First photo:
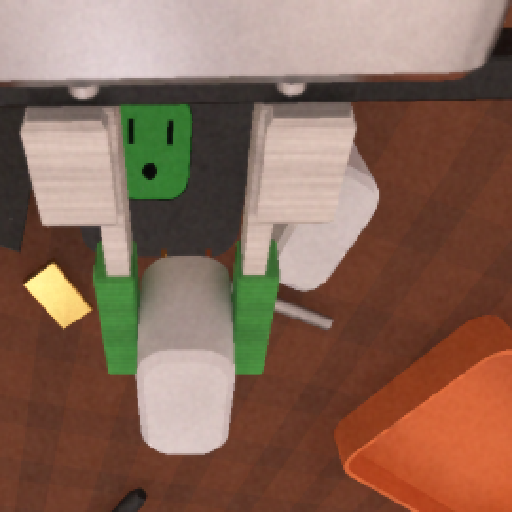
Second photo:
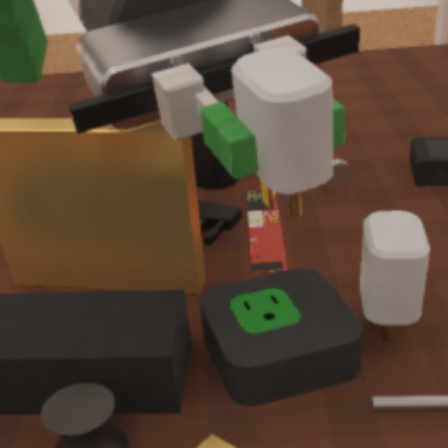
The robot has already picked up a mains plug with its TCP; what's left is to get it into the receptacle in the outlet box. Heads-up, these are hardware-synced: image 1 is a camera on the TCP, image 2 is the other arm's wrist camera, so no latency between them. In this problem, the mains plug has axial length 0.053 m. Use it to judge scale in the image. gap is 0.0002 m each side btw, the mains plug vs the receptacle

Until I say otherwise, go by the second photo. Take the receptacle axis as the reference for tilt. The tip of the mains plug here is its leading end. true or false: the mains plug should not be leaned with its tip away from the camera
true
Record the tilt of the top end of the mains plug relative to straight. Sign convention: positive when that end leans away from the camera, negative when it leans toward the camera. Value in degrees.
-8°
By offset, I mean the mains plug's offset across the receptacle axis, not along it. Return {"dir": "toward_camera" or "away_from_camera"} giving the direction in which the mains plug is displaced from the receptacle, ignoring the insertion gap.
{"dir": "toward_camera"}
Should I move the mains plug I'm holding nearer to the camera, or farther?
I should move it farther.
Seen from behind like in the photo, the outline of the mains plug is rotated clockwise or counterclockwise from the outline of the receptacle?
counterclockwise
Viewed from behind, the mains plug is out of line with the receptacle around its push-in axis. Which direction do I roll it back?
Clockwise
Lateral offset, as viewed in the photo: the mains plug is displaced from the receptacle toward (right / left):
Right
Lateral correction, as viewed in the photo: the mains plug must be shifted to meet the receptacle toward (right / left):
Left
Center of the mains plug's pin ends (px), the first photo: (186, 274)
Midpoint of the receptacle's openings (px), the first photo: (150, 151)
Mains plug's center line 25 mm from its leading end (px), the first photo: (185, 335)
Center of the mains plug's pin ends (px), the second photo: (288, 206)
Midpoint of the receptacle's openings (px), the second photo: (264, 308)
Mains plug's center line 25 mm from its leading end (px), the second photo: (285, 147)
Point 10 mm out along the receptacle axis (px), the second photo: (263, 289)
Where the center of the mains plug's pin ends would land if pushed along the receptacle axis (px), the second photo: (290, 318)
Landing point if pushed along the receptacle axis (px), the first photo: (171, 188)
